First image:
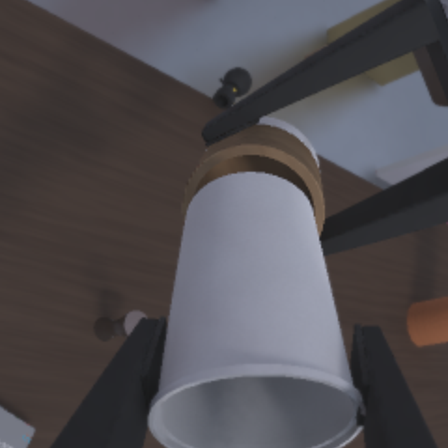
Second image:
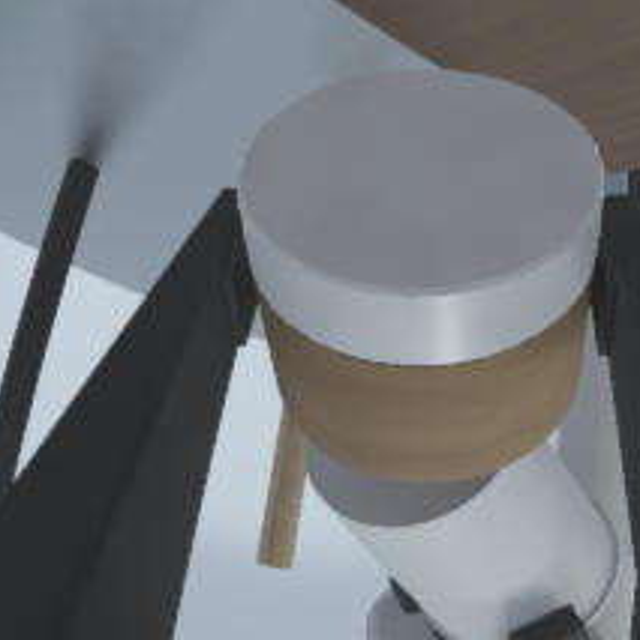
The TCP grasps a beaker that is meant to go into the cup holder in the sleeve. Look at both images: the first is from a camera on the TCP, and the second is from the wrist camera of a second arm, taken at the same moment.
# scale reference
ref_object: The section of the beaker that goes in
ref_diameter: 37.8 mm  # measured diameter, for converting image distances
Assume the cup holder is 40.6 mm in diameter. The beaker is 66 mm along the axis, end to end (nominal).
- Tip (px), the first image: (249, 223)
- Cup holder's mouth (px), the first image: (252, 214)
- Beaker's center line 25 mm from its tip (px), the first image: (251, 287)
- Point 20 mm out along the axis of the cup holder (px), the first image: (247, 241)
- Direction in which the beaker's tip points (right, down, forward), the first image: [-0.09, -0.56, 0.82]
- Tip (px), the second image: (407, 430)
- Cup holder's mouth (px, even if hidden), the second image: (427, 360)
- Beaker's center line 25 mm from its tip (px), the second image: (456, 492)
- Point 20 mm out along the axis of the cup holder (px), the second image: (430, 430)
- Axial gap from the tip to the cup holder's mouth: 16.9 mm
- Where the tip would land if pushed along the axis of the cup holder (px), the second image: (403, 371)
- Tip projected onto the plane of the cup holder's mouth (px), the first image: (254, 201)
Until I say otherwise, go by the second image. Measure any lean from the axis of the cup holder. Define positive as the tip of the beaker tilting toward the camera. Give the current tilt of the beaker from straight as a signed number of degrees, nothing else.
2
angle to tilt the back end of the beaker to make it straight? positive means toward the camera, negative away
+2°
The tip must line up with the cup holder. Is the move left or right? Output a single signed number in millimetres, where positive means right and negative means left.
3.8
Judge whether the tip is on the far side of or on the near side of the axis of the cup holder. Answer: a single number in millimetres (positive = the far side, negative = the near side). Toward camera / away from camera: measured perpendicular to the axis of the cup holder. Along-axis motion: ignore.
-2.0
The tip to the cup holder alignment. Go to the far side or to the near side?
Far side
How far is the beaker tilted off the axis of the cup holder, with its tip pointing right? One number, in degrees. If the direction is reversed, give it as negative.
-18
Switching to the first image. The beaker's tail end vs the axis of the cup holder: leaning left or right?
Right
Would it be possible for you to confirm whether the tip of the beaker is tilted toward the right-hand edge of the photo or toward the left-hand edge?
It is tilted toward the left-hand edge.
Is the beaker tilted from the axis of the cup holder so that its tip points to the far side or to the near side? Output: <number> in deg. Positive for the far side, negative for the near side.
-17
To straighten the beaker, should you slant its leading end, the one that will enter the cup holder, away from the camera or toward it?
away
